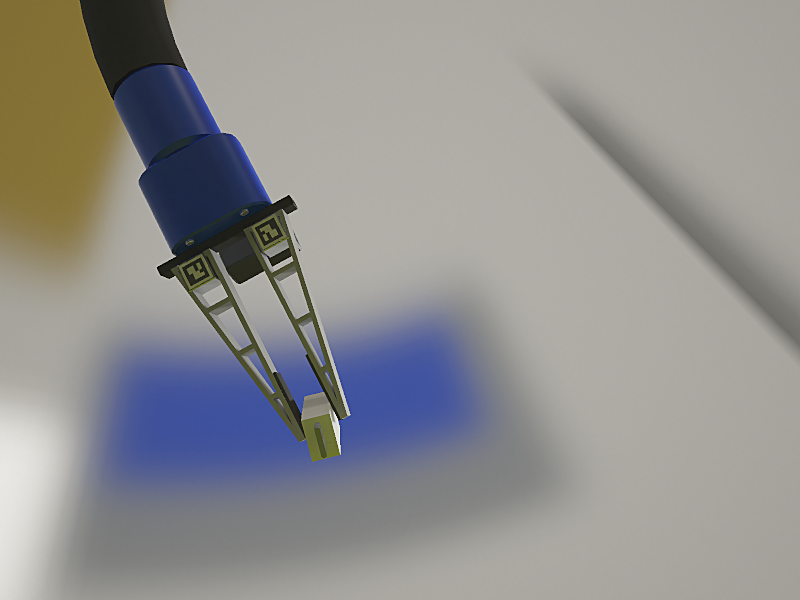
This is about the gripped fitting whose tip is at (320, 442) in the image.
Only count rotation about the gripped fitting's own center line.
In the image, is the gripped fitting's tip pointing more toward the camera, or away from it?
Toward

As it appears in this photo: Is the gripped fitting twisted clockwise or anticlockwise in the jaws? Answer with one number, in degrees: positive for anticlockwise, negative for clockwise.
-15.4
